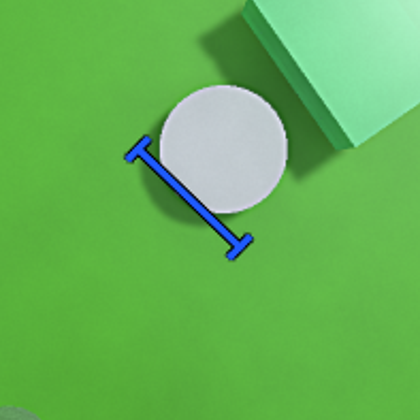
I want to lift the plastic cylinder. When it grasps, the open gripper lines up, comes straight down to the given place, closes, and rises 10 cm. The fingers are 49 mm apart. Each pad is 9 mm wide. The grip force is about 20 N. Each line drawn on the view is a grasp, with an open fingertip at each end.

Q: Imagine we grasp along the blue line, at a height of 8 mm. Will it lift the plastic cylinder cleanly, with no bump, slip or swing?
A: No
